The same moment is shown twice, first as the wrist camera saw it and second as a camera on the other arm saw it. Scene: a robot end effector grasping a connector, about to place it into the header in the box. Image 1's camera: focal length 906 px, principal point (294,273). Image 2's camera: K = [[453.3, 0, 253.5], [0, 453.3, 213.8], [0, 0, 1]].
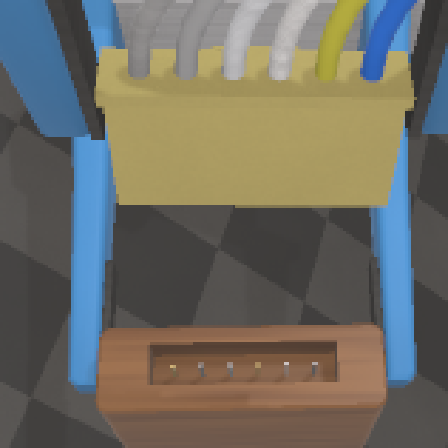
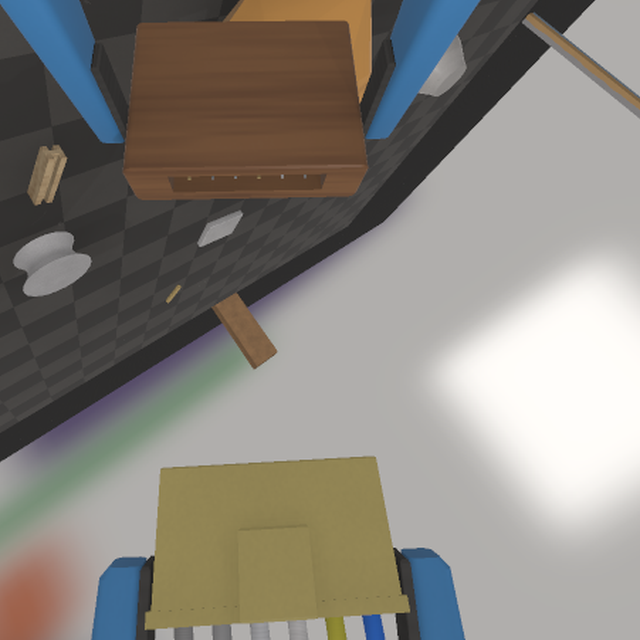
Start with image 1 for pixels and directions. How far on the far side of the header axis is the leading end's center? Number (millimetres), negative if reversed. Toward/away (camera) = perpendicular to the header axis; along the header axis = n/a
8.0
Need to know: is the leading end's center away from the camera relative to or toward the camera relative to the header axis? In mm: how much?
away, 8.0 mm
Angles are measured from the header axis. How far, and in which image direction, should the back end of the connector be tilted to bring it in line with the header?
1.9° to the left
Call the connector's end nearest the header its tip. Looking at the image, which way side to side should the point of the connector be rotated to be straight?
Right
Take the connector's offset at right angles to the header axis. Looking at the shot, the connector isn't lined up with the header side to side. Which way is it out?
Right
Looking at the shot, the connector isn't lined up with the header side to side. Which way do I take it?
Left
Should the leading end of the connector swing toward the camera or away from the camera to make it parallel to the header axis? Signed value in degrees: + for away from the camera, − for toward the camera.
14.3
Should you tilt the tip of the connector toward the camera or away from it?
away
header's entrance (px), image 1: (243,362)
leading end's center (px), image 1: (254,185)
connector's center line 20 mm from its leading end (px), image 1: (255,81)
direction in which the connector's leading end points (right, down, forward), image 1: [-0.05, 0.60, 0.80]
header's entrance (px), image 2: (247,183)
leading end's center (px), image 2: (268,465)
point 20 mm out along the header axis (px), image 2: (249,258)
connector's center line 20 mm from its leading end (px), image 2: (276,604)
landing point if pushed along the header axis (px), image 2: (259,168)
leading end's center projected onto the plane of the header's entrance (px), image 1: (256,325)
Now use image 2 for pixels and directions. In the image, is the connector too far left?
No
